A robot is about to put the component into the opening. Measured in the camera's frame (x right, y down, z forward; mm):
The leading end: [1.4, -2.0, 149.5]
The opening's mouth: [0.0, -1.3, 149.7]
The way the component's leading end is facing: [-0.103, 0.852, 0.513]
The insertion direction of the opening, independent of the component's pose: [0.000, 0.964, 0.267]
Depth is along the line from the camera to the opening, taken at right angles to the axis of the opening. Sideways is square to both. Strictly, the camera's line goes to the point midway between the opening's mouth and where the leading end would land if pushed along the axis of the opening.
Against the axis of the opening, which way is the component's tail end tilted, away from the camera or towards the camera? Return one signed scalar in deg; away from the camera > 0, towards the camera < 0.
-16

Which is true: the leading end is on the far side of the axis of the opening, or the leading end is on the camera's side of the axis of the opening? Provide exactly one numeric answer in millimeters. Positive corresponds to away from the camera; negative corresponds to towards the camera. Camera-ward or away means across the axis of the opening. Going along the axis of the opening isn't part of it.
0.0

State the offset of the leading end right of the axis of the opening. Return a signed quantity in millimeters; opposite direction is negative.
1.4

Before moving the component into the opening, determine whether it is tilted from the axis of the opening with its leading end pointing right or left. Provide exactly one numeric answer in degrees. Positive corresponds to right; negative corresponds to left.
-6
